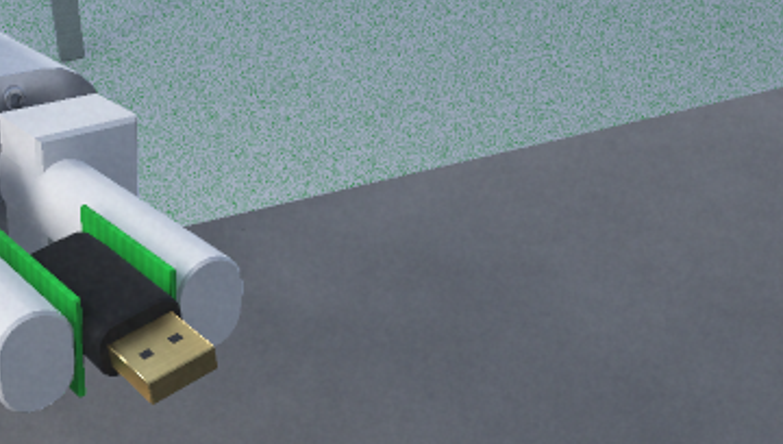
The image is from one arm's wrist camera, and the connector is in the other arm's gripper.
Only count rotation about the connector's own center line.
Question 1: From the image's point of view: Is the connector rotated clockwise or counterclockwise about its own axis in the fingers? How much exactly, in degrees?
11° counterclockwise

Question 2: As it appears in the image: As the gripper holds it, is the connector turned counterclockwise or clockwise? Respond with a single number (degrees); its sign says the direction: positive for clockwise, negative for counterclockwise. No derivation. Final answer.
-11

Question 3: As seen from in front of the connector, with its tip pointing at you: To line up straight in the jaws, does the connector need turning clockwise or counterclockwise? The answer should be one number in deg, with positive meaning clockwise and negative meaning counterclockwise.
11

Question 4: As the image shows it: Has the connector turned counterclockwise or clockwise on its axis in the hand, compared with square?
Counterclockwise
